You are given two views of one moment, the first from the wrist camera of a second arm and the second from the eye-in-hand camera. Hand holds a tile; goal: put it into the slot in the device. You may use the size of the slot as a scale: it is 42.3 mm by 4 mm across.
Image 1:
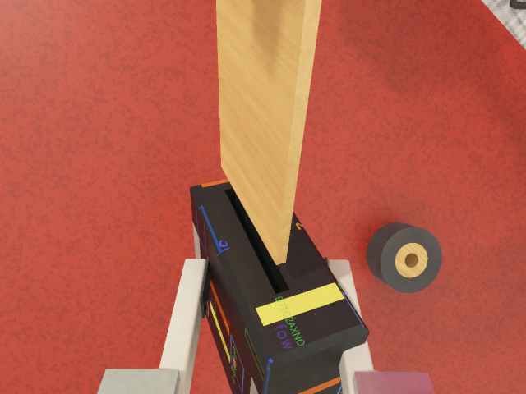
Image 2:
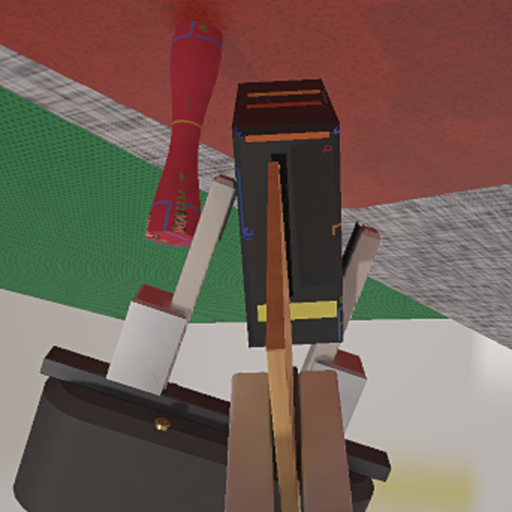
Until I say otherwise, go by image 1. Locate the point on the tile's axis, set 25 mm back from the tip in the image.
x=252, y=135
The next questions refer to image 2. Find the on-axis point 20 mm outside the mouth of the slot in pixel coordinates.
x=284, y=257
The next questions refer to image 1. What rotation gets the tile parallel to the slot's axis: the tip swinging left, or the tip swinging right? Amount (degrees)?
1° left
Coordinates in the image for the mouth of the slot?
x=253, y=234
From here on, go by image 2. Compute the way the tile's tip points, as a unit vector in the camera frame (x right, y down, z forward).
[-0.03, -0.40, 0.92]
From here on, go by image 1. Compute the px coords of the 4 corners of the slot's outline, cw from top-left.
x=224, y=190, x=236, y=187, x=289, y=289, x=275, y=294
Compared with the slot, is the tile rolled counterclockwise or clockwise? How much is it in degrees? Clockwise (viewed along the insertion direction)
1° counterclockwise
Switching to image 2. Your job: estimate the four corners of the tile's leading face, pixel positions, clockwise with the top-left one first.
x=268, y=162, x=278, y=161, x=289, y=306, x=280, y=306
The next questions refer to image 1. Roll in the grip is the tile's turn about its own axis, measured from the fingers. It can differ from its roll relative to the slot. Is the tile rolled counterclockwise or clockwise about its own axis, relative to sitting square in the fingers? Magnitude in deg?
3° counterclockwise
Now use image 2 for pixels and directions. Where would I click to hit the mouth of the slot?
x=282, y=228
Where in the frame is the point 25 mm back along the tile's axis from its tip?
x=280, y=277
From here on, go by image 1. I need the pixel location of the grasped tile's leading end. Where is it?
x=249, y=209
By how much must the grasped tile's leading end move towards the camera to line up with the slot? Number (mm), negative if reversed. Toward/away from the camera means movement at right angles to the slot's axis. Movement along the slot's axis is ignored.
+1
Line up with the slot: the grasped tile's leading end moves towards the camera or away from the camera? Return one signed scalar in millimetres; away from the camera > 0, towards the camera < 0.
-1
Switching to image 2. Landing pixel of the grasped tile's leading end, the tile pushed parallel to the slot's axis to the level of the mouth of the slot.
x=278, y=224
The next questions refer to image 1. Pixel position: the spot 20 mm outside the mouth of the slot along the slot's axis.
x=256, y=183
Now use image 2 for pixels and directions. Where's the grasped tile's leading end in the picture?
x=279, y=237
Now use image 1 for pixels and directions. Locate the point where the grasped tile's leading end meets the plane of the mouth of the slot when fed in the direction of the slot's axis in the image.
x=248, y=232
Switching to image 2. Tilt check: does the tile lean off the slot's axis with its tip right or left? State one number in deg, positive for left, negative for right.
-1
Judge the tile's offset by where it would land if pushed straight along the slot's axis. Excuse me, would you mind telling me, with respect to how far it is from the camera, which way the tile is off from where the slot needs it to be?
Too near the camera
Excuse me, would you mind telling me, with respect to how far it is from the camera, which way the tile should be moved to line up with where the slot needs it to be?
Farther from the camera
